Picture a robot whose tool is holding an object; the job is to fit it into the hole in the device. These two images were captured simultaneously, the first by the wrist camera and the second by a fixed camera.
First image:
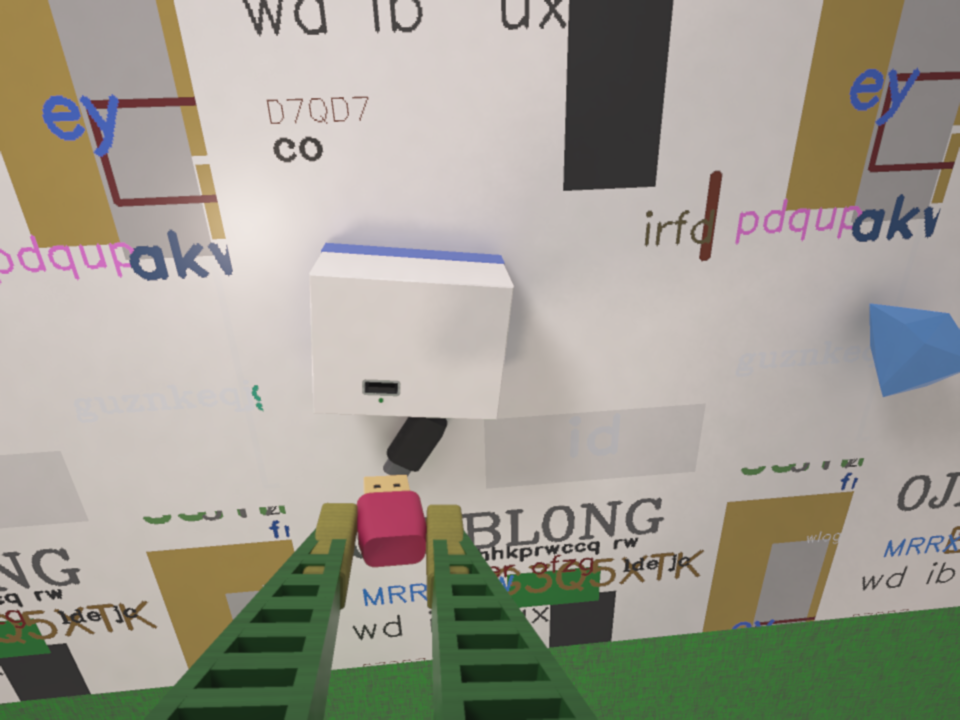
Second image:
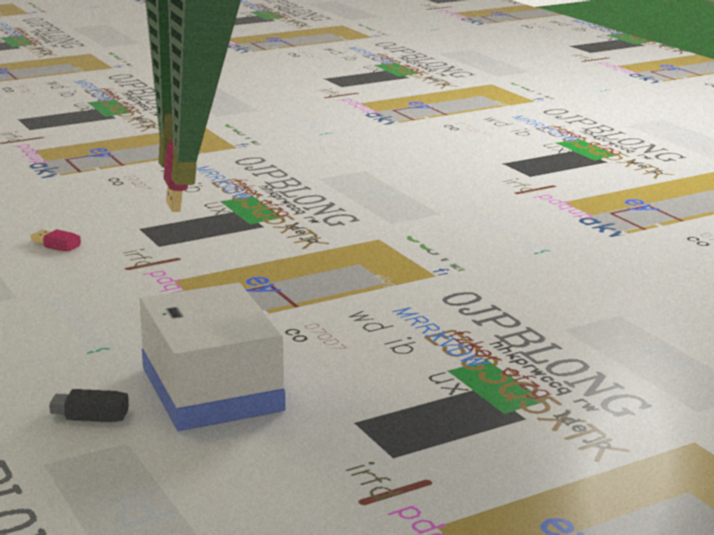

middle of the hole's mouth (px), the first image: (381, 387)
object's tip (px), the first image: (385, 482)
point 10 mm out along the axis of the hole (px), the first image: (379, 401)
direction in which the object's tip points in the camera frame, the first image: [-0.22, -0.32, 0.92]
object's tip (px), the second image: (173, 206)
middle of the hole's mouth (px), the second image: (174, 312)
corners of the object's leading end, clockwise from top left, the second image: (165, 201), (174, 201), (180, 212), (171, 212)
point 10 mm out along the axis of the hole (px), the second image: (173, 294)
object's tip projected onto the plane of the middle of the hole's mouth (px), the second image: (178, 316)
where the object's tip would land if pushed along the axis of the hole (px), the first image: (394, 386)

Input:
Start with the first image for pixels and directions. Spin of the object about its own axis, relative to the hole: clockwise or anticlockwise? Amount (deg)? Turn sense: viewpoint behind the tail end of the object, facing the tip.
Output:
0°

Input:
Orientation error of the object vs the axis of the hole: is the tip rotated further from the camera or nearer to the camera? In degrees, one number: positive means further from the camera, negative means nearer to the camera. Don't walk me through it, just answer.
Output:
7

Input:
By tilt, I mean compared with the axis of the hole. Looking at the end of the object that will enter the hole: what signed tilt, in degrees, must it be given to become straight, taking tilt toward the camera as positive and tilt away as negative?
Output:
7°

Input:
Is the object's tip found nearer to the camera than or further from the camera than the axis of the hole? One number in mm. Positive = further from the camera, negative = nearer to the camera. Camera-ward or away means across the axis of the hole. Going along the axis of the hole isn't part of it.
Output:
-1

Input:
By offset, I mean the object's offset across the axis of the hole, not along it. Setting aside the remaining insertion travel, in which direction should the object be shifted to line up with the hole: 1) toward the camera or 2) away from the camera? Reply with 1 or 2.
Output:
2

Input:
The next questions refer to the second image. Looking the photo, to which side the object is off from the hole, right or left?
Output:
Right

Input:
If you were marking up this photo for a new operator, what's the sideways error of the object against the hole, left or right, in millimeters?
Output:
Right, 2 mm
